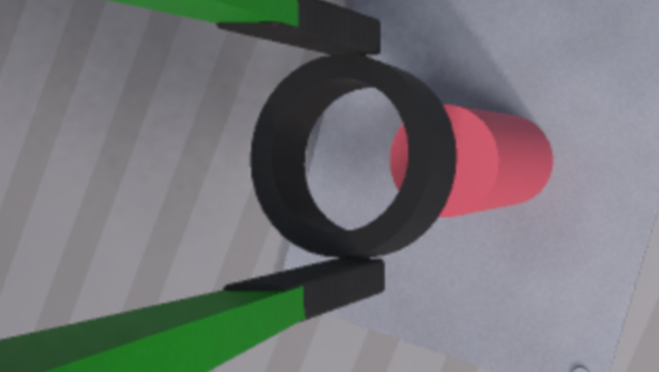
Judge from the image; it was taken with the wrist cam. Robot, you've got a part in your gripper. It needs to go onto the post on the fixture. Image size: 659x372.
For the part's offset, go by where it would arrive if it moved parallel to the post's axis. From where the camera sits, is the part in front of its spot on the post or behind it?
behind
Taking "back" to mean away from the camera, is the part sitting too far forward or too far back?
too far back
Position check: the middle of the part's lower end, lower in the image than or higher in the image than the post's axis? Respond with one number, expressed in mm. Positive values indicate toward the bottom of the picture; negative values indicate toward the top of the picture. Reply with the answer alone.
-0.3
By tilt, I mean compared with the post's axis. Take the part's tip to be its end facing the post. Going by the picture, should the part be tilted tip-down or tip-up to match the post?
tip-up
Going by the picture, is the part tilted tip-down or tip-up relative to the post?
tip-down
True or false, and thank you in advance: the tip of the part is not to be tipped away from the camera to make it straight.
False
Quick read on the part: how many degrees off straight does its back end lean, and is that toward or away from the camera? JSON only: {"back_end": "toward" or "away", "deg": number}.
{"back_end": "away", "deg": 8}
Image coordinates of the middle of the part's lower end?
[368, 160]
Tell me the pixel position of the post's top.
[443, 161]
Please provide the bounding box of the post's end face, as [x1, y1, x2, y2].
[390, 104, 498, 217]
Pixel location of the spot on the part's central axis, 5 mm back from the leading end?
[351, 157]
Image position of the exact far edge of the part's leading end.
[284, 163]
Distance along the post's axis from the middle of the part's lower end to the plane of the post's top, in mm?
20.6 mm
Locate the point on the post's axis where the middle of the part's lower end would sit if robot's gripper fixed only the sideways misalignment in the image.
[402, 161]
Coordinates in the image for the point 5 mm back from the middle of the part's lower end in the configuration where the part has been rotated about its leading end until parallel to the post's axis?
[355, 160]
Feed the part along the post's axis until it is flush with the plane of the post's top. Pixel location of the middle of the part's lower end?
[414, 159]
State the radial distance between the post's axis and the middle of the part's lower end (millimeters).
5.3 mm
